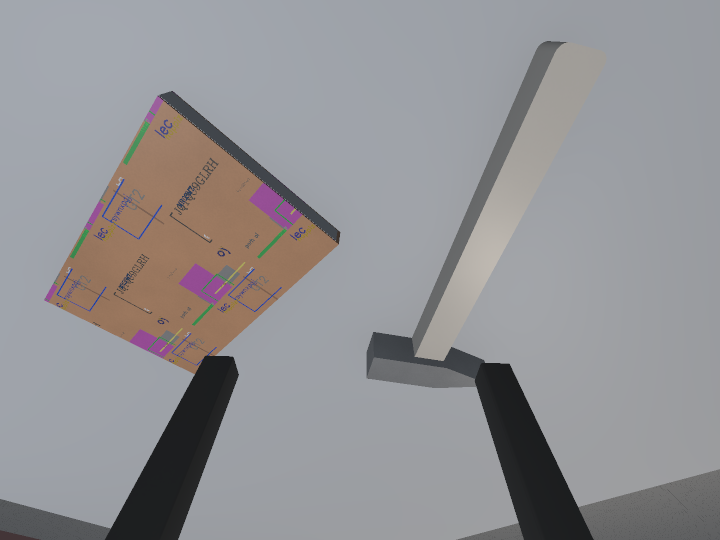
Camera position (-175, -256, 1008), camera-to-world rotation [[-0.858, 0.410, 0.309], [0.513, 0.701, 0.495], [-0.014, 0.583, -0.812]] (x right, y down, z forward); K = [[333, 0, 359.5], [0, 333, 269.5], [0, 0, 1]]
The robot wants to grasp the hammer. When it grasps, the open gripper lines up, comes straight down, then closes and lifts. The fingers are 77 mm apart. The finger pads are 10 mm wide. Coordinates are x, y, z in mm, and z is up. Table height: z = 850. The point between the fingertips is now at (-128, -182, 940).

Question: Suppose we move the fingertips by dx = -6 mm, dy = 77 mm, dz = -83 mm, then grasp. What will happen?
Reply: It's held firmly, and lifts cleanly.
